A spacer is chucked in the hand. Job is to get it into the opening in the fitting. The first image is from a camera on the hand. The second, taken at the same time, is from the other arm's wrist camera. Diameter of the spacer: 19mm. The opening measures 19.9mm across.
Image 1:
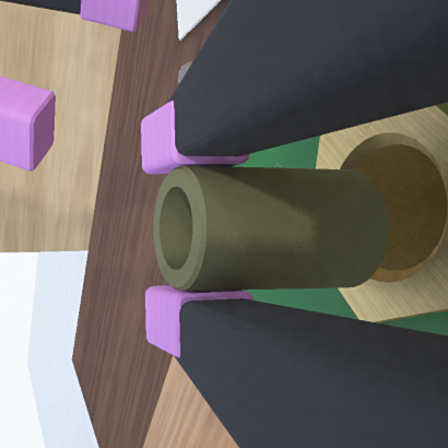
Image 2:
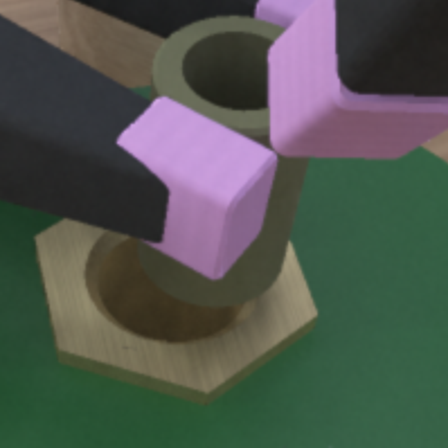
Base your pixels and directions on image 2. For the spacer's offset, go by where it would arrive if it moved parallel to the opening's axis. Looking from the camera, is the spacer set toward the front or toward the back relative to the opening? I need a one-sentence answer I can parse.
It is set toward the back.
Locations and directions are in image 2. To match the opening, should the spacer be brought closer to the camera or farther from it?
Closer
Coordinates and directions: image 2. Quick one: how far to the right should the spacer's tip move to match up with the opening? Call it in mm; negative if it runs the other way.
-4.4
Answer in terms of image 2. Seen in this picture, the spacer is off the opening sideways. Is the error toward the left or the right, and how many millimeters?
Toward the right, 4.4 mm
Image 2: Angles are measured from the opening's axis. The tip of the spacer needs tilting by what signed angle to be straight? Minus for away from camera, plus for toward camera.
+2°
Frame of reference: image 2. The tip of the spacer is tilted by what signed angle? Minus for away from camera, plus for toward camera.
-2°
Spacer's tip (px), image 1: (343, 228)
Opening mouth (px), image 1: (382, 207)
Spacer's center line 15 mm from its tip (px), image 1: (258, 228)
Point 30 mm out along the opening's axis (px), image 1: (206, 210)
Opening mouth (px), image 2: (173, 274)
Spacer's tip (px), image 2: (210, 249)
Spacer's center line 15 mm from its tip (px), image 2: (224, 164)
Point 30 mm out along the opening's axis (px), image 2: (193, 91)
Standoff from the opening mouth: 4.3 mm
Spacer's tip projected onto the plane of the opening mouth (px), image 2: (207, 271)
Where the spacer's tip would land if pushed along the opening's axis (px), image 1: (366, 228)
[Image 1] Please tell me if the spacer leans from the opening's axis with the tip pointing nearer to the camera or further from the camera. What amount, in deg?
1° nearer
